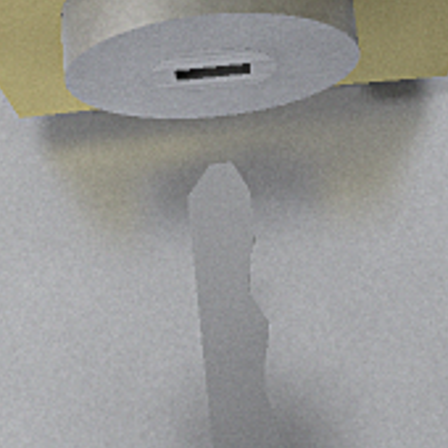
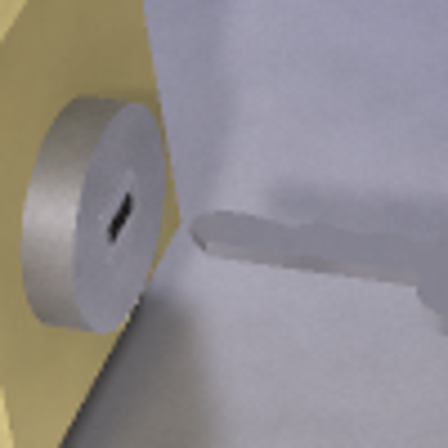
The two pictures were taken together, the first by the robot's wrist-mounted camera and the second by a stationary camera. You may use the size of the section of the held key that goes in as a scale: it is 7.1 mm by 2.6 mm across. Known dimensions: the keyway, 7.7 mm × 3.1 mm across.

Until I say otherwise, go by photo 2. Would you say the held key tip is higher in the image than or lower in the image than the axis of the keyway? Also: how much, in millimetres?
0 mm

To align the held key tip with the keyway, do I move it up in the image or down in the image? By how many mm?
0 mm

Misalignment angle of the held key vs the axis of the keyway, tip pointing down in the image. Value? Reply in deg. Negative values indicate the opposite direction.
0.2
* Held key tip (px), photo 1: (221, 166)
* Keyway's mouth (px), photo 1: (212, 71)
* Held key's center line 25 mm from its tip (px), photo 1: (247, 417)
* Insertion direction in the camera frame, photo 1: [-0.11, -0.98, 0.16]
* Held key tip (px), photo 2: (194, 227)
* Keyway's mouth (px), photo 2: (120, 218)
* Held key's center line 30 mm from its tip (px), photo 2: (414, 259)
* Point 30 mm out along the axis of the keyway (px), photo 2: (338, 250)
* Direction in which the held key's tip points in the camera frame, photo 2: [-0.98, -0.13, 0.18]
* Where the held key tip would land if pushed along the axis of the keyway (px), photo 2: (120, 216)
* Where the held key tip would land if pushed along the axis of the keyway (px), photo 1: (212, 70)
